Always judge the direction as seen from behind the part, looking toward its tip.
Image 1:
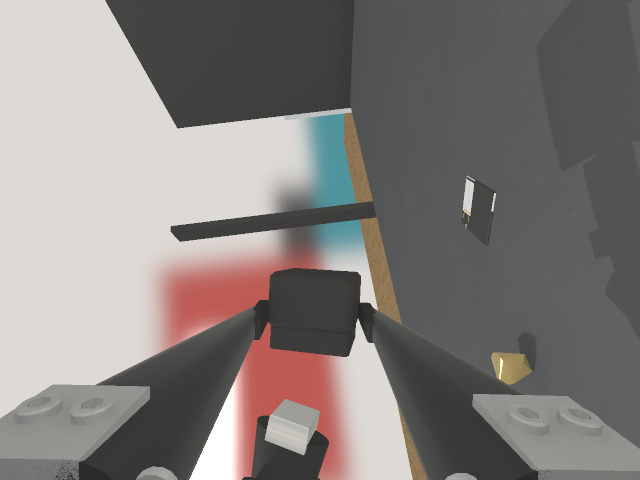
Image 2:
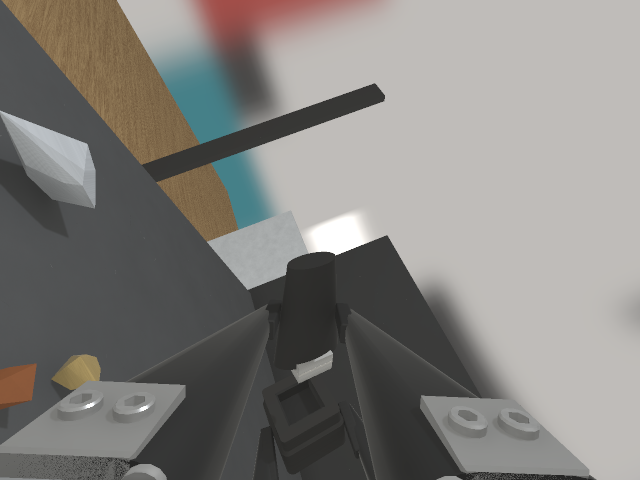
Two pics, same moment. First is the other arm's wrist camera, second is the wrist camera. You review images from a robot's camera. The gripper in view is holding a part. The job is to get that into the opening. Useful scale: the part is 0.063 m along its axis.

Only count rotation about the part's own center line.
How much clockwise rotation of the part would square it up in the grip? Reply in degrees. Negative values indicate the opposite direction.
30.9
